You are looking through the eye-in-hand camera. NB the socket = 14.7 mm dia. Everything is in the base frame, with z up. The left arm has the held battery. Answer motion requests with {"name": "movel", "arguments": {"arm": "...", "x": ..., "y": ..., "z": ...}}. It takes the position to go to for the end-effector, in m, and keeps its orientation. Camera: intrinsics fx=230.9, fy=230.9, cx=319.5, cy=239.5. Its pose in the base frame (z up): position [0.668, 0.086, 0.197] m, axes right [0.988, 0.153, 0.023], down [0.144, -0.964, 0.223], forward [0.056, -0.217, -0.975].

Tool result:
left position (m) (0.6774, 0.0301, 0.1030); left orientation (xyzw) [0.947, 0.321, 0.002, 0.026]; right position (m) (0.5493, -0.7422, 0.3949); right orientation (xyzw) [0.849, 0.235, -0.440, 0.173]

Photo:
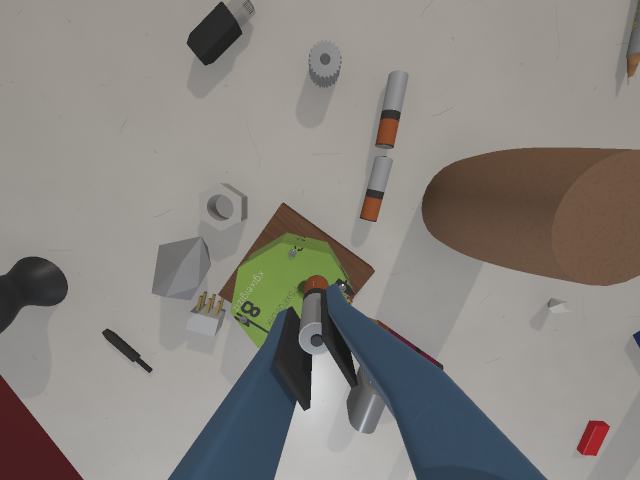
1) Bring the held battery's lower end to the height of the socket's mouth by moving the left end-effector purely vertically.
{"name": "movel", "arguments": {"arm": "left", "x": 0.6774, "y": 0.0301, "z": 0.0814}}

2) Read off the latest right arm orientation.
[0.849, 0.235, -0.440, 0.173]

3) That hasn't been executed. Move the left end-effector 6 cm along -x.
{"name": "movel", "arguments": {"arm": "left", "x": 0.6174, "y": 0.0301, "z": 0.1030}}
